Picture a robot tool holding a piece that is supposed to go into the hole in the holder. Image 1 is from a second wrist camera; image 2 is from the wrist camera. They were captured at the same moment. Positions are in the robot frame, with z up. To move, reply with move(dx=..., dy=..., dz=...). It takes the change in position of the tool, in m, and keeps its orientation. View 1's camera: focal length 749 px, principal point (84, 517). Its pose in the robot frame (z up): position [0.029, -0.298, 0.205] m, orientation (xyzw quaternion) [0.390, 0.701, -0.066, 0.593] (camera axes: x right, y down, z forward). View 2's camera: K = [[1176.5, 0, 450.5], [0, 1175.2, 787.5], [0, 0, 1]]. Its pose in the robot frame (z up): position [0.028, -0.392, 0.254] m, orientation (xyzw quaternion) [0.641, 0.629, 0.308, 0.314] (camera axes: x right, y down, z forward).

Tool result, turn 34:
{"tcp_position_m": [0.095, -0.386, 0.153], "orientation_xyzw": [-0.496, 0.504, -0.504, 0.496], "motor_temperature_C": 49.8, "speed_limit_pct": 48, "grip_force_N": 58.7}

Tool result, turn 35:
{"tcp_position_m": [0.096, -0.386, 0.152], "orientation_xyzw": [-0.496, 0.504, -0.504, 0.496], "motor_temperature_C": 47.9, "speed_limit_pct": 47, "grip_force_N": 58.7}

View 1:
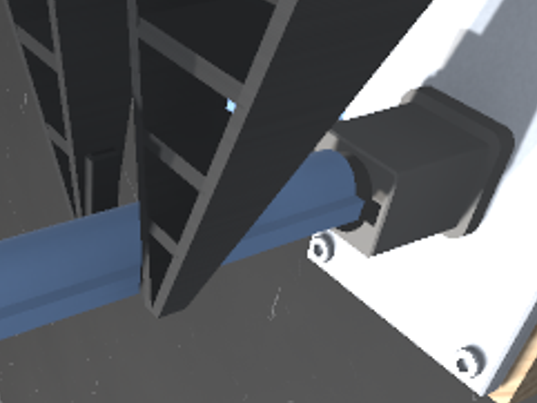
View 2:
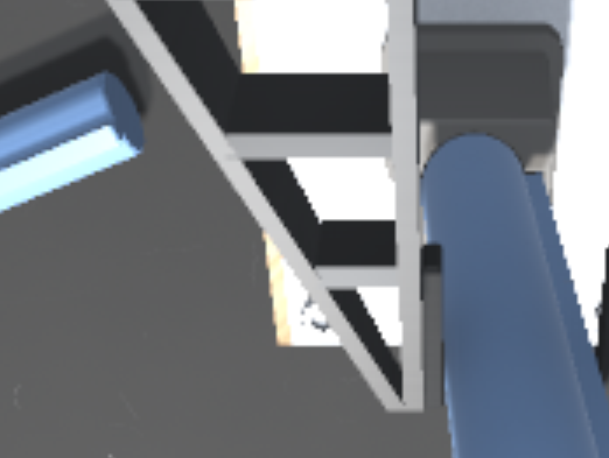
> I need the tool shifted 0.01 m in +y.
move(dx=0.000, dy=0.010, dz=0.000)

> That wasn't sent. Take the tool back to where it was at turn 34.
move(dx=-0.001, dy=0.000, dz=0.001)

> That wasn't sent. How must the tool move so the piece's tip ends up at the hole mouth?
move(dx=0.002, dy=0.000, dz=-0.004)
